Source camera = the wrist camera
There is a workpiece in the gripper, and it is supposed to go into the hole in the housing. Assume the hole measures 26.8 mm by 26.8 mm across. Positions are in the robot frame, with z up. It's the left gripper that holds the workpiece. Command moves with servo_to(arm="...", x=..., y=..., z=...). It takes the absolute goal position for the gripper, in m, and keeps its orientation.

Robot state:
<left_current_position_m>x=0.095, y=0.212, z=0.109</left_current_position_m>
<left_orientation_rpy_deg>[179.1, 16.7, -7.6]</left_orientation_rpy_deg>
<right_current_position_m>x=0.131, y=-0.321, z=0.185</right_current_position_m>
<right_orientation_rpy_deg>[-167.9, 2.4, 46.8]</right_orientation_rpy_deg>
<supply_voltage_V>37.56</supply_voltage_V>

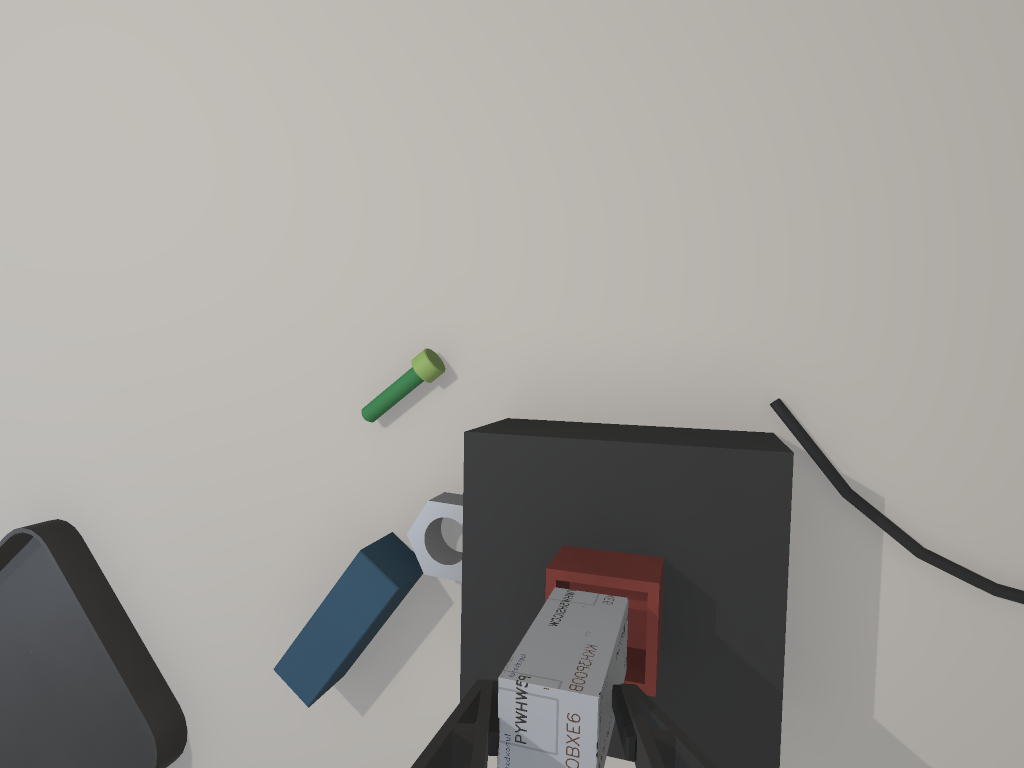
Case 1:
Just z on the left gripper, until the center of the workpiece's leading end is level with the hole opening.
servo_to(arm="left", x=0.095, y=0.212, z=0.105)

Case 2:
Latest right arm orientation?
[-167.9, 2.4, 46.8]

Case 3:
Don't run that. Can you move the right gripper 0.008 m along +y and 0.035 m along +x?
servo_to(arm="right", x=0.166, y=-0.313, z=0.185)
